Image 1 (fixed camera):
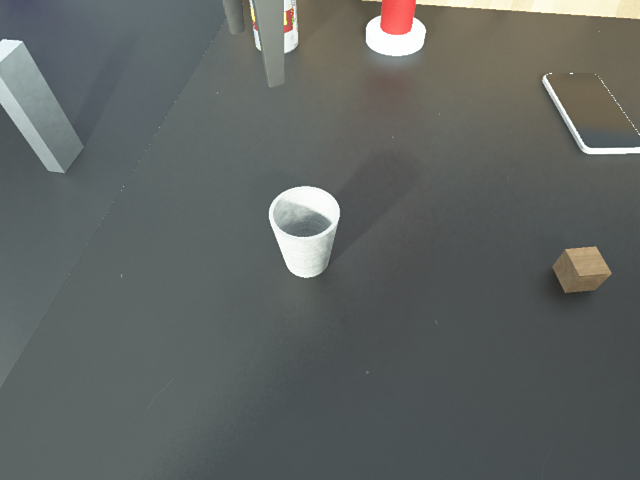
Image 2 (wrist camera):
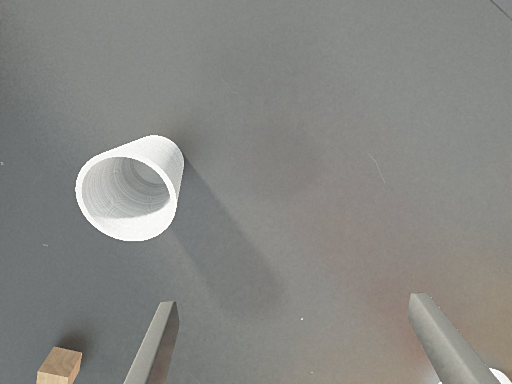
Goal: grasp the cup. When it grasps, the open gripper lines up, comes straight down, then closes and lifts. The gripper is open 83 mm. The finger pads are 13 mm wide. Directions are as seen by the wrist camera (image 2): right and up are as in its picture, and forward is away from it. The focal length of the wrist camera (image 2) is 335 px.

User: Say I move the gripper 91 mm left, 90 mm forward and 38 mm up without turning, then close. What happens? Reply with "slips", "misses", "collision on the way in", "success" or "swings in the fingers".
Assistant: success
